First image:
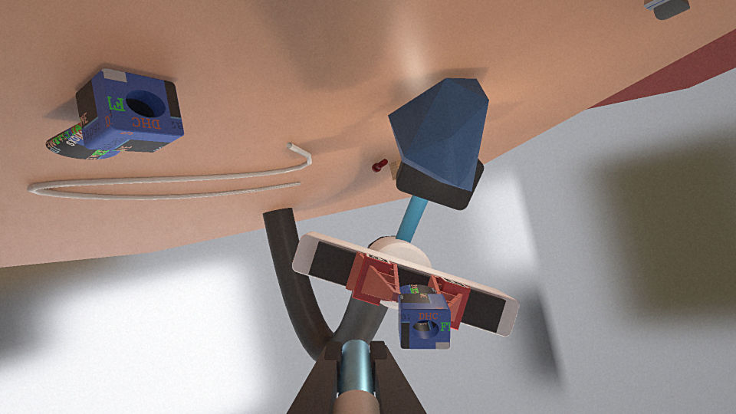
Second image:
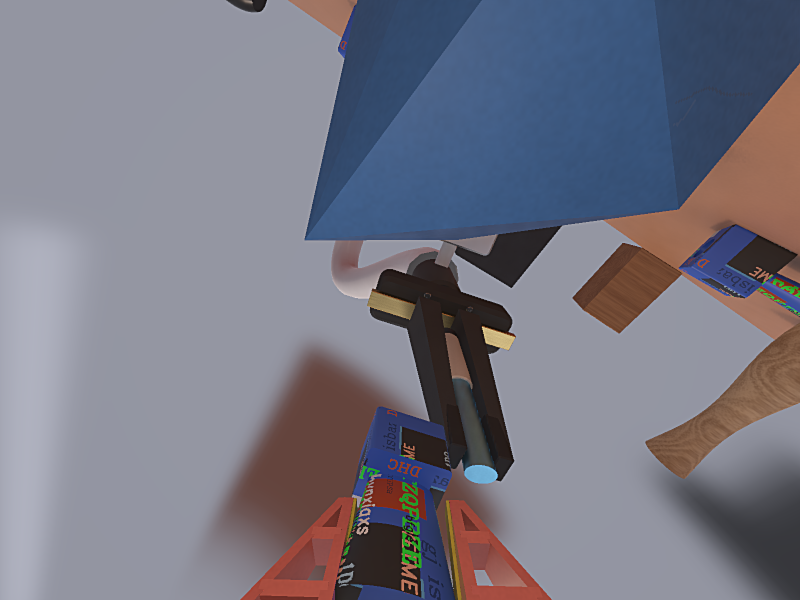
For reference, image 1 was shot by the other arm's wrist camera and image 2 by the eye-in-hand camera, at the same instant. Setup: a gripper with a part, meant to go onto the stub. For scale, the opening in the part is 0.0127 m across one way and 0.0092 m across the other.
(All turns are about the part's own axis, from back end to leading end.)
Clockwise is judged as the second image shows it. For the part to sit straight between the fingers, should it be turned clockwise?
no

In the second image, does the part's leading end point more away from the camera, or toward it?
away
